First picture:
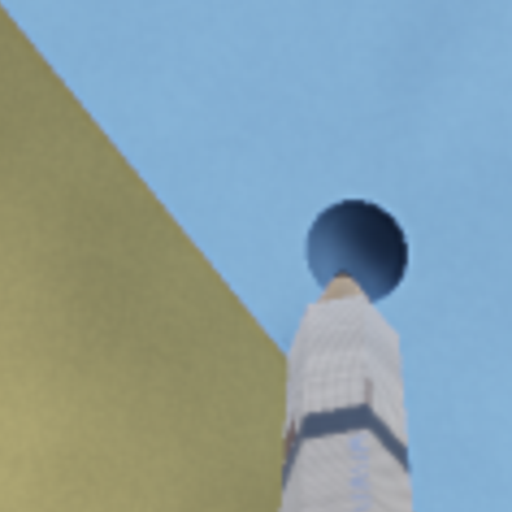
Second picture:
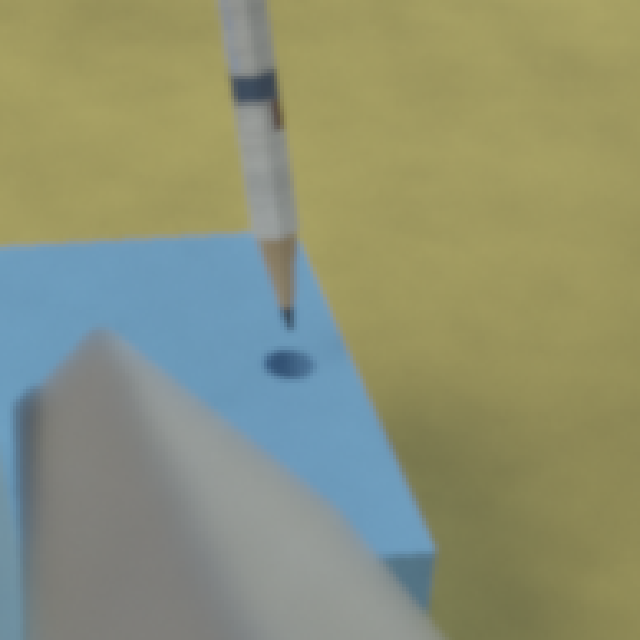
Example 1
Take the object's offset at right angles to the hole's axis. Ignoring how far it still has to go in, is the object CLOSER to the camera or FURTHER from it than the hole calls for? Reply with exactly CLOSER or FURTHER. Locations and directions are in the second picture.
FURTHER
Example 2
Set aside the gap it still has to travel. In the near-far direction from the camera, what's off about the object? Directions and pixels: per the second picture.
It's too far from the camera.
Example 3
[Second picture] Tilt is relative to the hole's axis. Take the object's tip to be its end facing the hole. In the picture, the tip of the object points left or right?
right
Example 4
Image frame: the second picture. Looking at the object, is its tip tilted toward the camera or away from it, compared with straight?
toward
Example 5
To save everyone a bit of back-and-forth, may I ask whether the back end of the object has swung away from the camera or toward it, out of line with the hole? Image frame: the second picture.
Away
